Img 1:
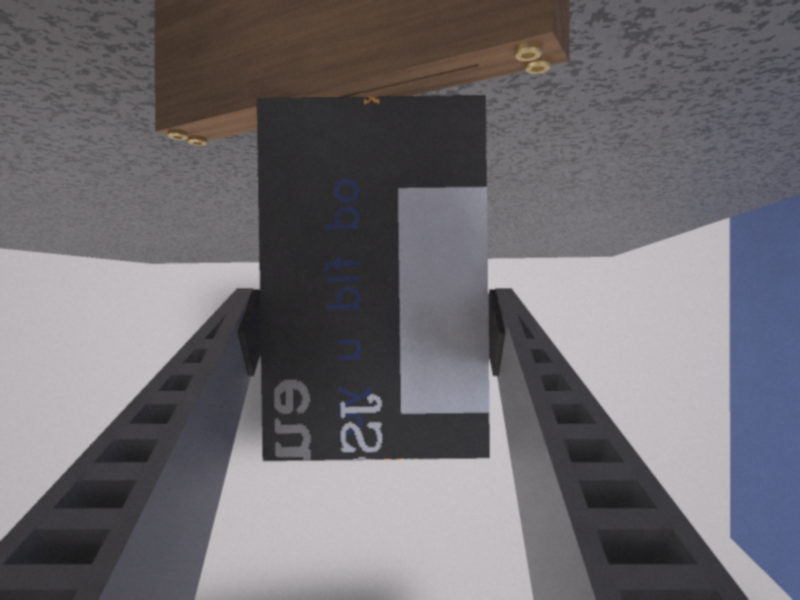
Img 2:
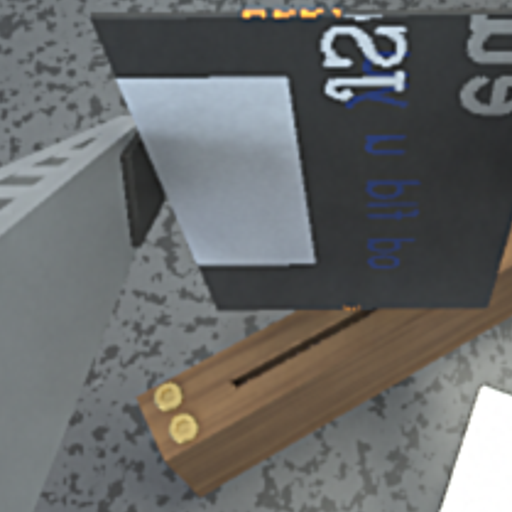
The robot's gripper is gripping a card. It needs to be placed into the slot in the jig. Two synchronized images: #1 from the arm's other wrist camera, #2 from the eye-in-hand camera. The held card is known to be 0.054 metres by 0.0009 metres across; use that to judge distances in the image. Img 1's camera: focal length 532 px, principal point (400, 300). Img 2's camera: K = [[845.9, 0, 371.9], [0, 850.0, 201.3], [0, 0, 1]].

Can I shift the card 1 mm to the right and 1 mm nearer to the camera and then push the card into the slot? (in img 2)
No. Roll the card 30° anticlockwise, as seen from its tail end. Then make that move, and push it straight in.

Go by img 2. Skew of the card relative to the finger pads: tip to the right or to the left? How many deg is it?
1° right
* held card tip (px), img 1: (371, 96)
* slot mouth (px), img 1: (367, 92)
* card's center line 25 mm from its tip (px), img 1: (372, 202)
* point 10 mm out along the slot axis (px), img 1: (367, 135)
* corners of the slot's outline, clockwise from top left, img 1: (279, 111), (472, 66), (475, 69), (283, 113)
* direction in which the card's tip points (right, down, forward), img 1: [-0.01, -1.00, -0.01]
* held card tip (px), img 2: (352, 308)
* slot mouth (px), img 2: (356, 315)
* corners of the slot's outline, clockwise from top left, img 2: (234, 378), (466, 250), (470, 257), (238, 385)
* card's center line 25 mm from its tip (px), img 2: (348, 253)
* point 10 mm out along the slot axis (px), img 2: (356, 295)
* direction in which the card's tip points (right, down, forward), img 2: [0.01, 0.49, 0.87]
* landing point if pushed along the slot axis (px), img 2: (352, 308)
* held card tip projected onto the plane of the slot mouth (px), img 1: (371, 94)

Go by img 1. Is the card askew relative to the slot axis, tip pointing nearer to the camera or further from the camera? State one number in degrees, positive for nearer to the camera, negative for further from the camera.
0
